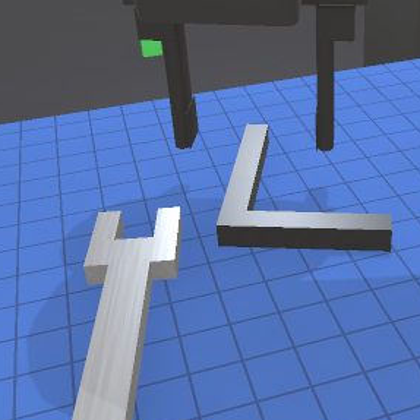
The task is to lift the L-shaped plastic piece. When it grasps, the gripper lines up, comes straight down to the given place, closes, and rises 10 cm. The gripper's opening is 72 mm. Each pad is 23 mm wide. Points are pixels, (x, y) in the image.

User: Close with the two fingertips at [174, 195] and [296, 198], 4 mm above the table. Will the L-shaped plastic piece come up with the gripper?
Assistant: Yes.
